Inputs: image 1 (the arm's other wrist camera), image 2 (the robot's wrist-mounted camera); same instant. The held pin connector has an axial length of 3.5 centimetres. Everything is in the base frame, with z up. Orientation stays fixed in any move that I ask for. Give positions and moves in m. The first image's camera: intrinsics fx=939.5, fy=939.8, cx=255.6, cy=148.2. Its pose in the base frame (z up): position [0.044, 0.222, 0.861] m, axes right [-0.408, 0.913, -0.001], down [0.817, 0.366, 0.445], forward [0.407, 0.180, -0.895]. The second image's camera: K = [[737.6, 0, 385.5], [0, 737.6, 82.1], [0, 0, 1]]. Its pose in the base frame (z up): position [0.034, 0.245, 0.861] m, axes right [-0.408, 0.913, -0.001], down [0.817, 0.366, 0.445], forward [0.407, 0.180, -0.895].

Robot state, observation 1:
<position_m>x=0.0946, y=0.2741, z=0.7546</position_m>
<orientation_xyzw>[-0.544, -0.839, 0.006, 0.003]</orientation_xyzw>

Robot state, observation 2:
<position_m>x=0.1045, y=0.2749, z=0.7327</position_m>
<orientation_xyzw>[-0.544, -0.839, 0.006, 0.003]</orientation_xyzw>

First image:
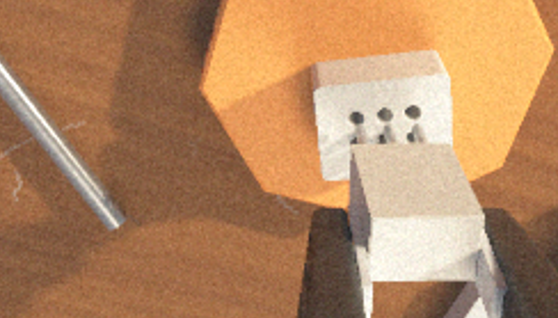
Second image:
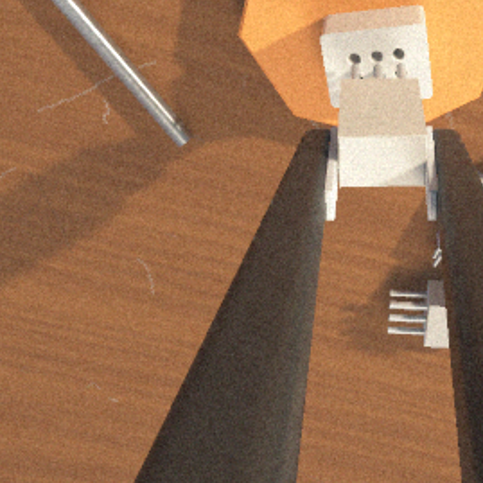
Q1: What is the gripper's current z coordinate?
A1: 0.7327 m
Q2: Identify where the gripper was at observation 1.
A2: x=0.0946, y=0.2741, z=0.7546
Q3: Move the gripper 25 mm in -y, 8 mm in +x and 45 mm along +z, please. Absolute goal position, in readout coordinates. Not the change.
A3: x=0.1125, y=0.2499, z=0.7777
